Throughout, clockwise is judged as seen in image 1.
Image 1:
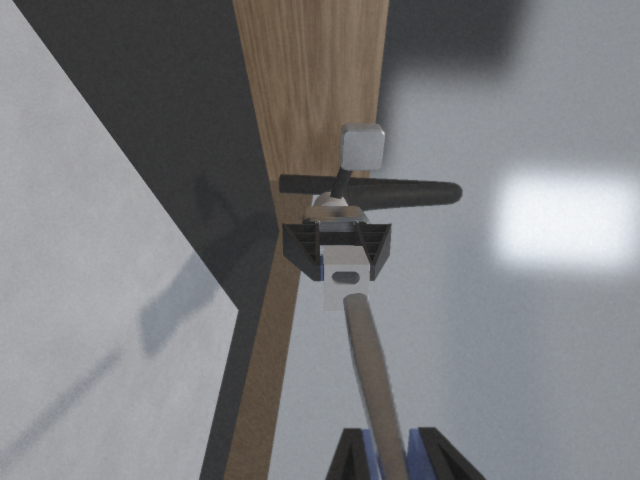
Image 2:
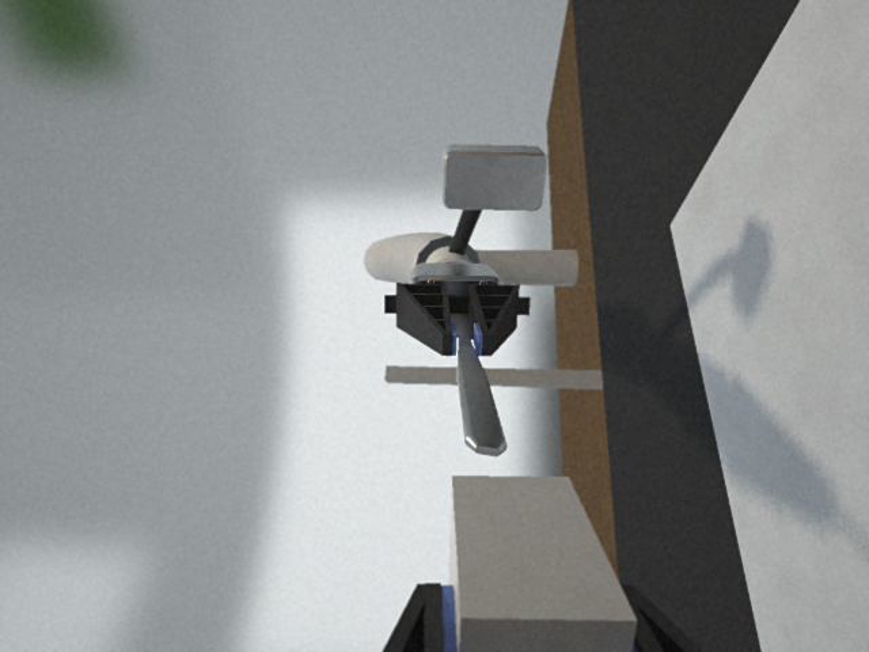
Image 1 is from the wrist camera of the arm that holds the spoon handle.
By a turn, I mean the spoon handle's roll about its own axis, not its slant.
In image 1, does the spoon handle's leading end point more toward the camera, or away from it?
away
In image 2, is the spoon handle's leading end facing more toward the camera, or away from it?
toward
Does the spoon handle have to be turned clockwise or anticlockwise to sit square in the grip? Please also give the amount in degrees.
clockwise, 10°
